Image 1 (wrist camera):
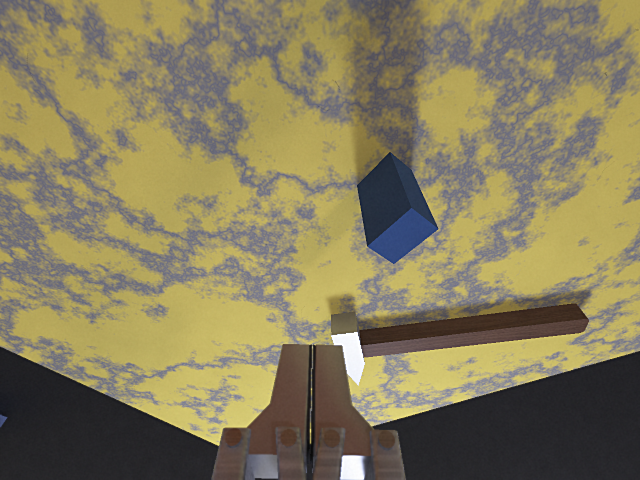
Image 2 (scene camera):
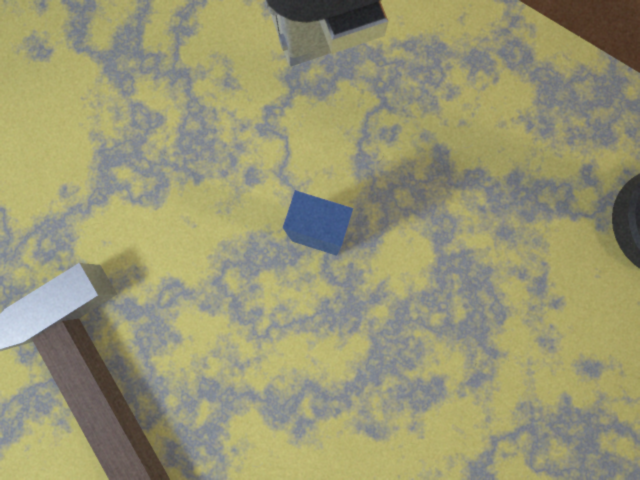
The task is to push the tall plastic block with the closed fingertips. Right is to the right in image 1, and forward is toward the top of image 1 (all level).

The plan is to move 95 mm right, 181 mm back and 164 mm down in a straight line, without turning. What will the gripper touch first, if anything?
Nothing
